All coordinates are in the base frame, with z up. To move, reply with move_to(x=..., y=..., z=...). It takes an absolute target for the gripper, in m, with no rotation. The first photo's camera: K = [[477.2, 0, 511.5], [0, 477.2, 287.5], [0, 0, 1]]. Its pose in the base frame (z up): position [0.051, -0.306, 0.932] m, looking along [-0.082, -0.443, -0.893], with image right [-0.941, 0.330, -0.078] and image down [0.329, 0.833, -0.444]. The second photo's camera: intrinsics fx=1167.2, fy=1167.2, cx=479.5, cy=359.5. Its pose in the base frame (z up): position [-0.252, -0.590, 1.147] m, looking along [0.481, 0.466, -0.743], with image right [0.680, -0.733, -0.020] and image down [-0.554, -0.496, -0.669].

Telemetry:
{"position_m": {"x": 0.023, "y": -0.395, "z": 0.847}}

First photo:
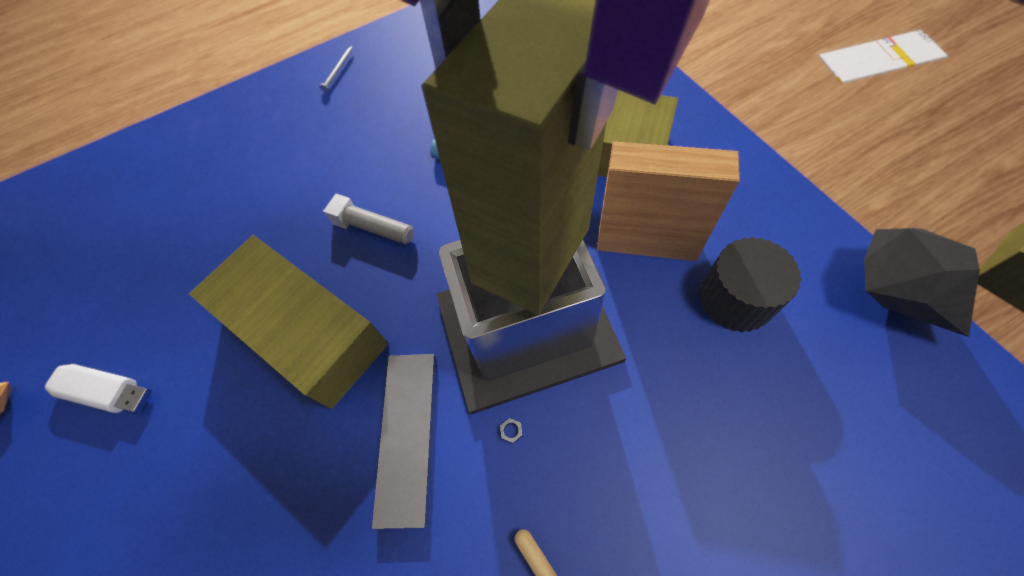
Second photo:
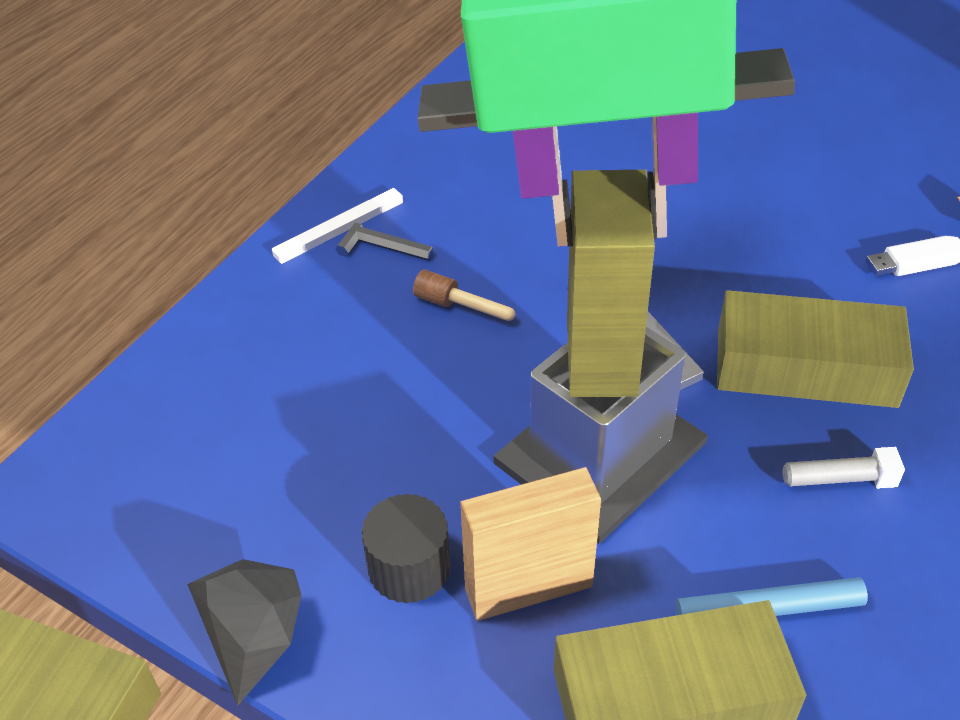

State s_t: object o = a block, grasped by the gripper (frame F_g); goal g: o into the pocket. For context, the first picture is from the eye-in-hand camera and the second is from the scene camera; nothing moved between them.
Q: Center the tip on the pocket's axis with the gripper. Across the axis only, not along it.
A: move_to(x=0.028, y=-0.395, z=0.847)
